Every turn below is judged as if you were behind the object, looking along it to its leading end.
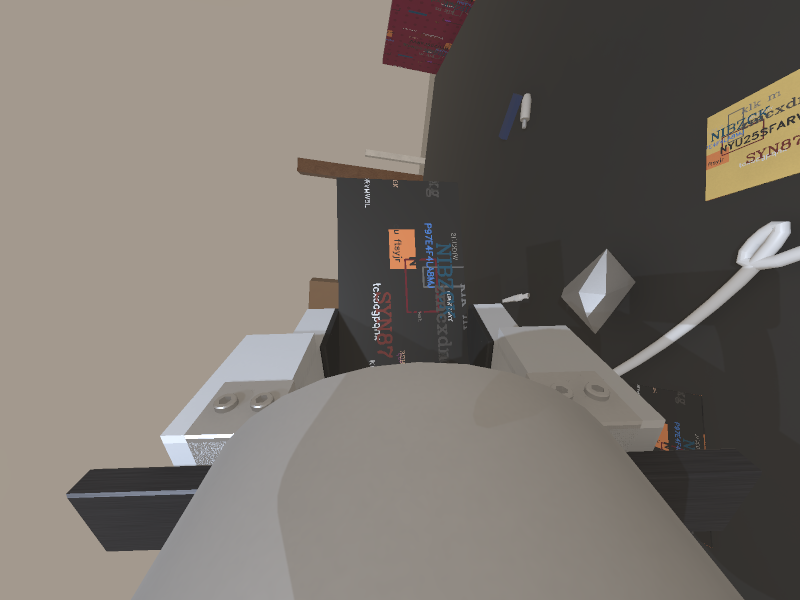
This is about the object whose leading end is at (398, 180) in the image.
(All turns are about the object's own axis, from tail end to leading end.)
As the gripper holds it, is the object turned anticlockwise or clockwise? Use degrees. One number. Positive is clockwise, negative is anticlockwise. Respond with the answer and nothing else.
8
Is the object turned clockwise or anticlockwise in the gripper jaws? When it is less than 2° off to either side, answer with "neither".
clockwise
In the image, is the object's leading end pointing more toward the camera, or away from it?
away
